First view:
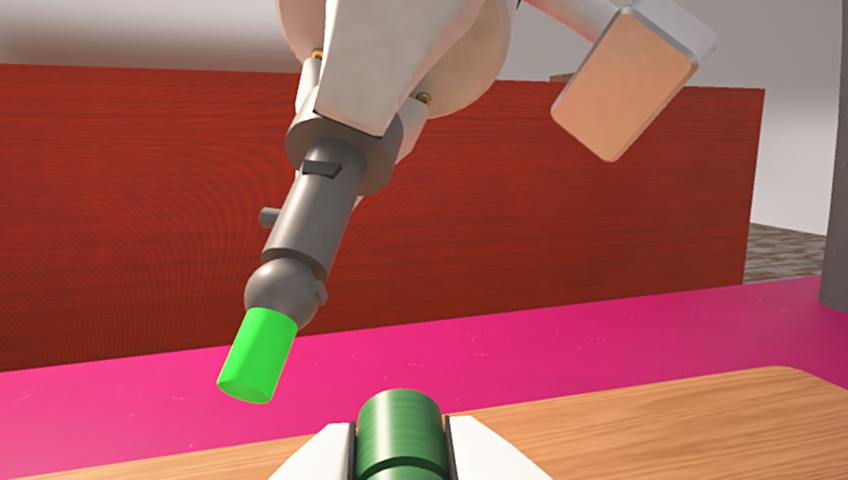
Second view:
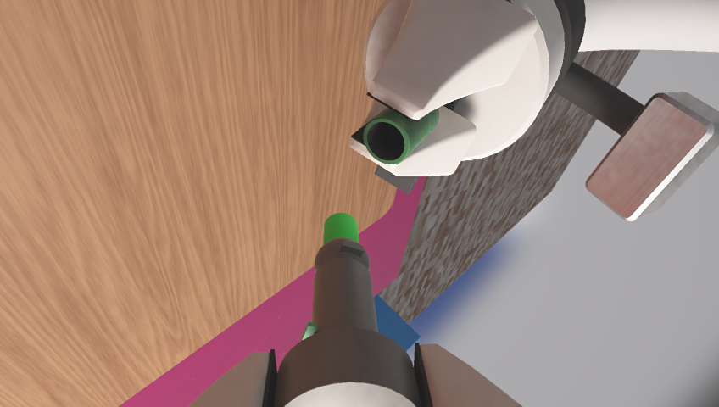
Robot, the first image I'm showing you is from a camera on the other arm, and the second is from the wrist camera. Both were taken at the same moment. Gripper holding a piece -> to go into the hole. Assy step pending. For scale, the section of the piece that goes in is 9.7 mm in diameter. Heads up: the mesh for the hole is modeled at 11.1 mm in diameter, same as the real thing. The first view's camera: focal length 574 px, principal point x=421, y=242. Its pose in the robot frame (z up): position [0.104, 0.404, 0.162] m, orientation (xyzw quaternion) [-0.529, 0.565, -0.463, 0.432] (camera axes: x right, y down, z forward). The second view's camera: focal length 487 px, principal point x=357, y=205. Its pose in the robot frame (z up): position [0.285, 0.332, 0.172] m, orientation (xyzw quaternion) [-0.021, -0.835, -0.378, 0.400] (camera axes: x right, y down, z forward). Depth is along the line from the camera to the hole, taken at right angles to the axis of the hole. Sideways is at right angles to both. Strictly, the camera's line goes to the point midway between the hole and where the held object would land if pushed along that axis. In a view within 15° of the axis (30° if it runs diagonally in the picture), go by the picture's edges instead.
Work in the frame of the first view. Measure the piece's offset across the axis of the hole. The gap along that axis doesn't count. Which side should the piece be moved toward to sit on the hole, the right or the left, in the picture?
right
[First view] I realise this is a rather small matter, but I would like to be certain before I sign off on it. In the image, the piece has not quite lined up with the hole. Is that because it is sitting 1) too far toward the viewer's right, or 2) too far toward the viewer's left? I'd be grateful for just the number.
2
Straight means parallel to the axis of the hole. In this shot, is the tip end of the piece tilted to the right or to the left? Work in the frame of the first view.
It's tilted to the left.
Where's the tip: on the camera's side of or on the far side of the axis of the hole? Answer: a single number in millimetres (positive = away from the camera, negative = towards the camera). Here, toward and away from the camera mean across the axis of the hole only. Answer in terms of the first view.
+5.3
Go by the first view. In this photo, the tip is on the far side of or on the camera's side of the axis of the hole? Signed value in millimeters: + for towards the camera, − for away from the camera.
-5.3
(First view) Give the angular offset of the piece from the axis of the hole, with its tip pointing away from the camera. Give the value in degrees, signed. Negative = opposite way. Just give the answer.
+30.0
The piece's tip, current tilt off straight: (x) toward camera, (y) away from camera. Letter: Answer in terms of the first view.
y
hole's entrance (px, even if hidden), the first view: x=400, y=419
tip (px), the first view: x=243, y=392
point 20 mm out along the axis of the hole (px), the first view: x=396, y=345
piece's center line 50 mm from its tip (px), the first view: x=329, y=181
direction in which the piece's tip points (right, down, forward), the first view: [-0.21, 0.79, -0.57]
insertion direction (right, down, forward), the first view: [0.06, 0.45, -0.89]
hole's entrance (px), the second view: x=385, y=141
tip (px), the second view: x=340, y=226
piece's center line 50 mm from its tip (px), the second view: x=345, y=353
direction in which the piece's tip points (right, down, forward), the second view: [-0.05, -0.46, 0.88]
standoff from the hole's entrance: 8.8 mm
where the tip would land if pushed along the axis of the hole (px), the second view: x=355, y=211
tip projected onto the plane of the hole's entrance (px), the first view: x=232, y=430
